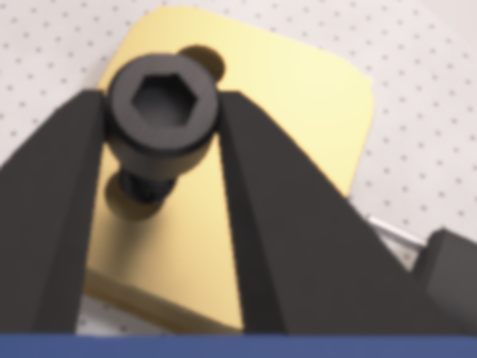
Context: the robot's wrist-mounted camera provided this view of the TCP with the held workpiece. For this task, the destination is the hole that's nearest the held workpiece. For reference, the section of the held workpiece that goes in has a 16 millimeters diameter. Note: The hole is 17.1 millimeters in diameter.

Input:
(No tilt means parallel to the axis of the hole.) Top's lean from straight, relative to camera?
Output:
7° toward the camera.
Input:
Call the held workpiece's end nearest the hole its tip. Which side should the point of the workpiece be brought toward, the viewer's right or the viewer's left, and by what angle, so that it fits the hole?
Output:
The viewer's right, 4°
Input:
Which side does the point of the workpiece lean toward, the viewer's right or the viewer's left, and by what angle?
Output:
The viewer's left, 4°
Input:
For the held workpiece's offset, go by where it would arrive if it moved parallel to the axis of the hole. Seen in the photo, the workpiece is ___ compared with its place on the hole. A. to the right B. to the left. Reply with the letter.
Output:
A
